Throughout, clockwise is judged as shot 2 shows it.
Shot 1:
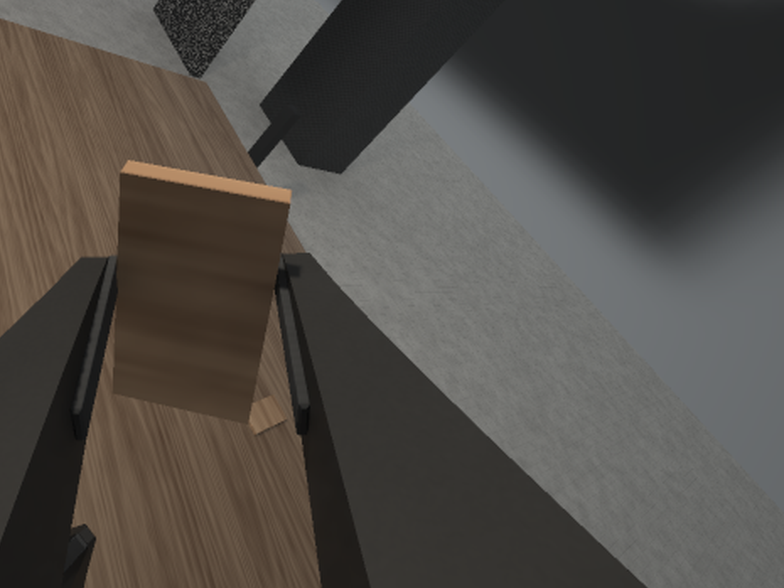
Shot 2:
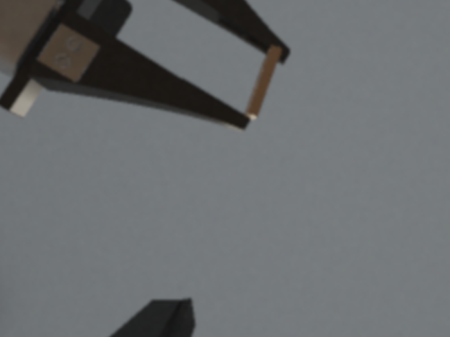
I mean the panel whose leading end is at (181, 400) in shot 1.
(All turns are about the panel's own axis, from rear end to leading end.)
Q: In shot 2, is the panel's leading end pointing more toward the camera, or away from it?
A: toward
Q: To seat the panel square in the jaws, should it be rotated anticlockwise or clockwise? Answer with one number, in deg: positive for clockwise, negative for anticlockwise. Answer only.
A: 11
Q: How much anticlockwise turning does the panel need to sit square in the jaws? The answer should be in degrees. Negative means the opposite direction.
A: -11
